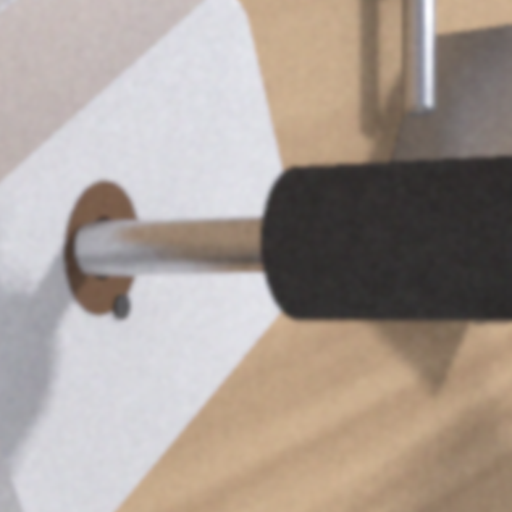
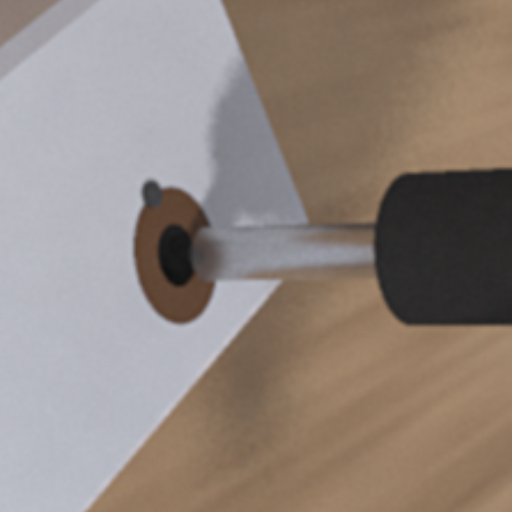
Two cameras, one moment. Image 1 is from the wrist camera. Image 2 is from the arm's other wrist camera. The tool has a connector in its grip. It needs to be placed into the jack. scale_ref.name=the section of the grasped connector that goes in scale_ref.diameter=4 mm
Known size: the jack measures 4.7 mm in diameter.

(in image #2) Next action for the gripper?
Tilt the connector's rear end 4° up in the image, pivoting on its tip. Move the connector 2.6 mm towards the camera. Then slide it straight in.
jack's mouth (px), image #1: [102, 248]
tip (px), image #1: [85, 248]
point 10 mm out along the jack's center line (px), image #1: [217, 255]
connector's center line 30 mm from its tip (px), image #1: [459, 239]
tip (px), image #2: [200, 254]
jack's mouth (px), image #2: [176, 255]
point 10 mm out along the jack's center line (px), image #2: [289, 242]
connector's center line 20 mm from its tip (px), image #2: [437, 248]
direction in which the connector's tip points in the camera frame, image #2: [-0.85, 0.00, 0.52]
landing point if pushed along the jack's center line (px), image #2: [197, 254]
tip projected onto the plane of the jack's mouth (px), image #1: [82, 248]
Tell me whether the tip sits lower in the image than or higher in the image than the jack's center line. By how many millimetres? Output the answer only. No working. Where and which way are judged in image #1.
lower, 0.1 mm
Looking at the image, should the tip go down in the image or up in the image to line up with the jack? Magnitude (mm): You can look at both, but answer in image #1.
up, 0.1 mm
